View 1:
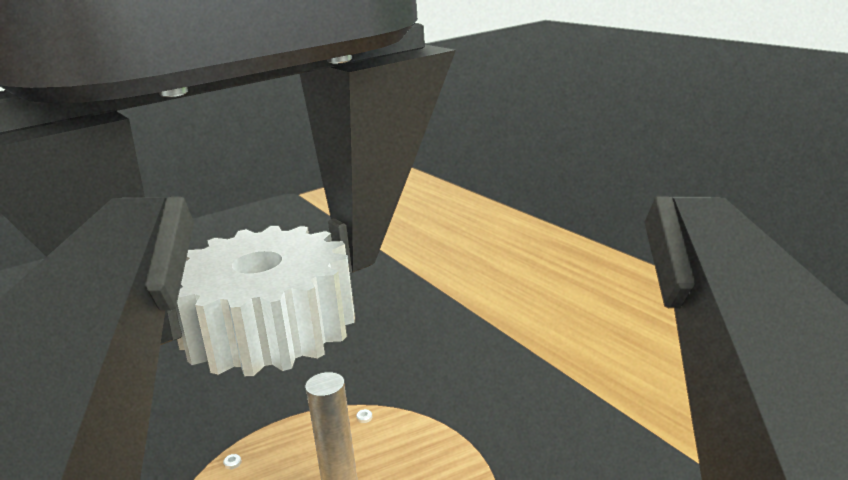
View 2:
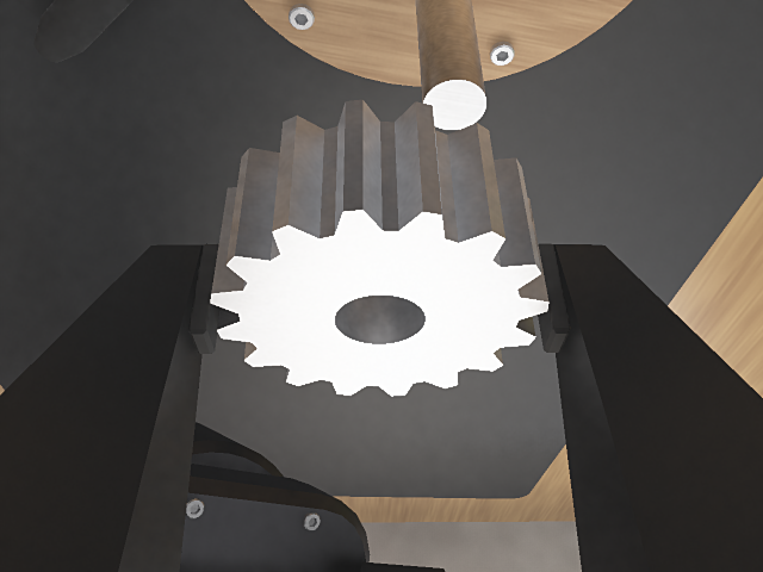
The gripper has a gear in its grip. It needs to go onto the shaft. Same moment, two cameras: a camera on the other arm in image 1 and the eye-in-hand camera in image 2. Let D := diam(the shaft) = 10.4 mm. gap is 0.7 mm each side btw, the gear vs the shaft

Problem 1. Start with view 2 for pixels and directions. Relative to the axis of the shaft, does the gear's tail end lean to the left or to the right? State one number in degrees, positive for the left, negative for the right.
0
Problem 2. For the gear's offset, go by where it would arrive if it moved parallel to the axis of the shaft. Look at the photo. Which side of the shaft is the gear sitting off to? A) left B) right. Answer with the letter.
A
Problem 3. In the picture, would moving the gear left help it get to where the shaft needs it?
No
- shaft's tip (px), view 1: [324, 383]
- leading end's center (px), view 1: [268, 325]
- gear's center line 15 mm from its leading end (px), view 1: [258, 271]
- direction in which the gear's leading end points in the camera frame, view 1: [0.07, 0.91, 0.42]
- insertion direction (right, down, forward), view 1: [0.07, 0.90, 0.42]
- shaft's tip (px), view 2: [454, 105]
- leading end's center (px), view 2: [378, 218]
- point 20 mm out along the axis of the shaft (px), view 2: [464, 196]
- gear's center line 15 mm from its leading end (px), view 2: [379, 304]
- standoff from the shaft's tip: 24.0 mm
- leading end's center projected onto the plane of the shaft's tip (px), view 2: [376, 106]
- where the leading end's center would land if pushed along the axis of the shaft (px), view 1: [283, 403]
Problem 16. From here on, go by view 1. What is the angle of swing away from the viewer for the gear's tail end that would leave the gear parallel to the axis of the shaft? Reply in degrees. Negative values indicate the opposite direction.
0
